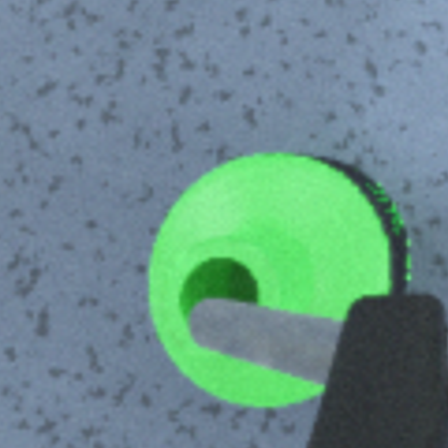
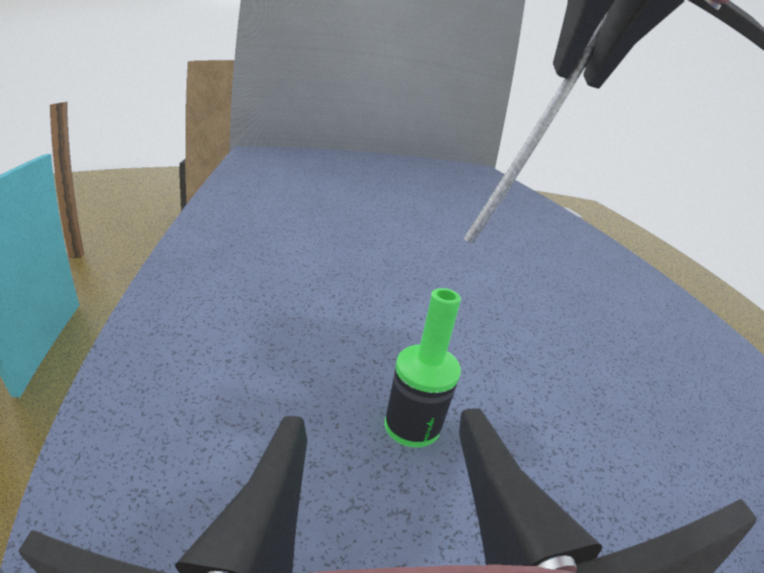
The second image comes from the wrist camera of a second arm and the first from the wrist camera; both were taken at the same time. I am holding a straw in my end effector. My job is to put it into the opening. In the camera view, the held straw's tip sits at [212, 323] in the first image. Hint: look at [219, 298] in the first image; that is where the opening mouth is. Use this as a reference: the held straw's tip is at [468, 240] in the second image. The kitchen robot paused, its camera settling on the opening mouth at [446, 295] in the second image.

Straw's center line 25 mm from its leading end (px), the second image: [506, 182]

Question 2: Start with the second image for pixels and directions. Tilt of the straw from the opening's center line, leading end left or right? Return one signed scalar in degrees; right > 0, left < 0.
-20

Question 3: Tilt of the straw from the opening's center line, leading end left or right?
Left

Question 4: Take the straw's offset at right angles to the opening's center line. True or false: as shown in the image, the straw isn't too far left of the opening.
True

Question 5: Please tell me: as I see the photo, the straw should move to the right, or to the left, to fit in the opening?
To the left
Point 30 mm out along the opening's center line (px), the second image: [463, 222]
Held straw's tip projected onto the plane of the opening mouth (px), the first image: [253, 303]
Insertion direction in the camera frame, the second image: [-0.13, 0.87, 0.48]
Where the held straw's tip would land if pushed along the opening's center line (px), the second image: [454, 297]
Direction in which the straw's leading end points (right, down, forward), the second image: [-0.47, 0.77, 0.43]
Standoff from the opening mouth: 23.6 mm
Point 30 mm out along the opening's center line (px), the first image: [158, 324]
